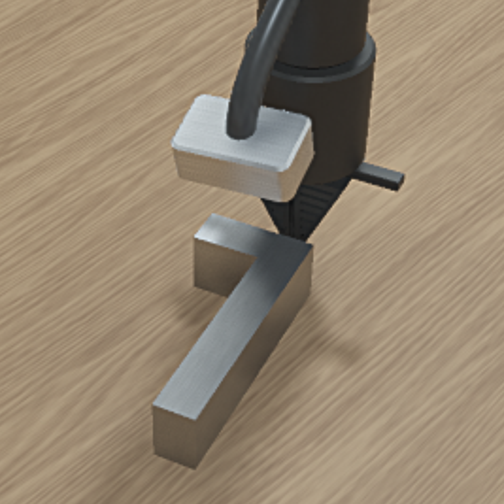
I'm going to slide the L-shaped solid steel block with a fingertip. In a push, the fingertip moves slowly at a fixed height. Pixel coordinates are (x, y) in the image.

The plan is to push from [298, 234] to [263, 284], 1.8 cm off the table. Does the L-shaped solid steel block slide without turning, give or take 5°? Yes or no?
Yes

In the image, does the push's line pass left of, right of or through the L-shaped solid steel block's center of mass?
Through it

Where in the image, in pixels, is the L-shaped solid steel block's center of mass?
[236, 326]
